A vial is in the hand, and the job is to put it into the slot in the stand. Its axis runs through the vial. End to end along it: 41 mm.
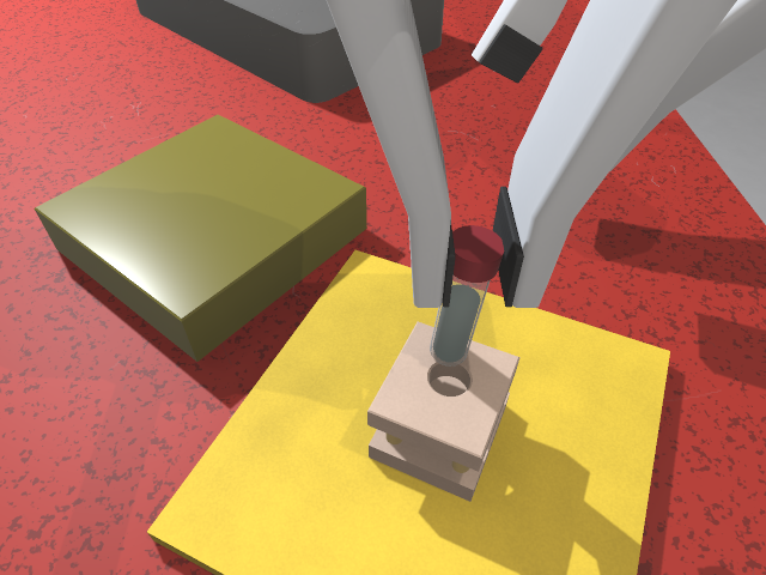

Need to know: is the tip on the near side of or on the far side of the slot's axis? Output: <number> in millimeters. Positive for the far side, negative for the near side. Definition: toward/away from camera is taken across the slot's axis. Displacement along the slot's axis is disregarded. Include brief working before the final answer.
Tip at (447, 352), slot at (449, 377)
Gap along the axis ≈ 0.5 mm
Pushed straight in, it lands at (447, 353)
Its miss has a component of 23.8 px to the far side
Scale that way ≈ 2.97 px/mm
Offset = 23.8 / 2.97 = 8.0 mm
Final answer: 8.0

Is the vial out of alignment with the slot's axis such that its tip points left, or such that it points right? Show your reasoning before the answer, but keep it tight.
Tip at (447, 352)
30 mm back along its center line: (468, 276)
If it were straight, that would be at (458, 275)
The difference has a component of 9.9 px right
At about 4.21 px/mm, that's 9.9 / 4.21 = 2.4 mm
Its top leans asin(2.4 / 30) = 5° that way, so its tip points left
Final answer: left
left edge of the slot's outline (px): (429, 374)
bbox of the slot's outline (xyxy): [428, 360, 470, 395]
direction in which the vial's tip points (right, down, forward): [-0.08, 0.69, 0.72]
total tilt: 5 degrees
